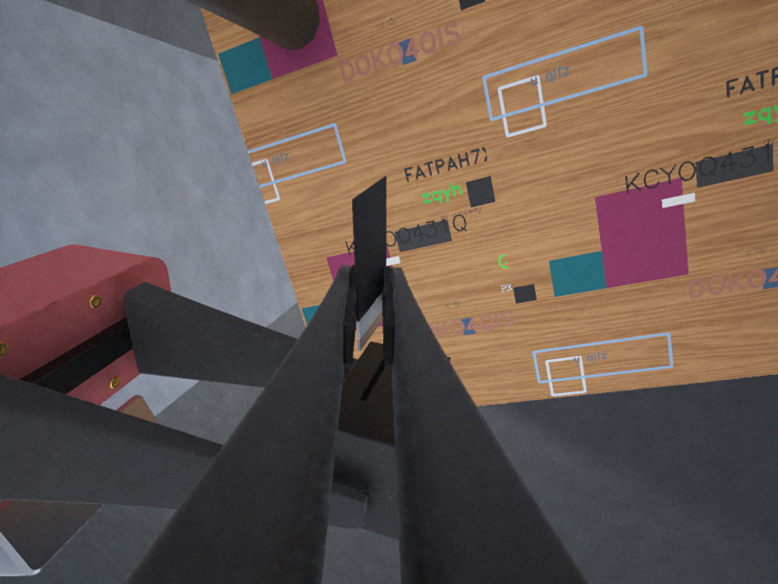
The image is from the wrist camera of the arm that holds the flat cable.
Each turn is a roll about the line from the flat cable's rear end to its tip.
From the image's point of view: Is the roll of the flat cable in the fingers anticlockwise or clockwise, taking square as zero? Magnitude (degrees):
22.9 degrees clockwise
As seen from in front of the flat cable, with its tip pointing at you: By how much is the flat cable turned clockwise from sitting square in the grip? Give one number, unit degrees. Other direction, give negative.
-22.9
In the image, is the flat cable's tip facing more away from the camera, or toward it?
away
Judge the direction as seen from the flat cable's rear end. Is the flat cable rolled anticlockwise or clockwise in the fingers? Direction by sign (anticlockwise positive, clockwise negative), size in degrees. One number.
-22.9
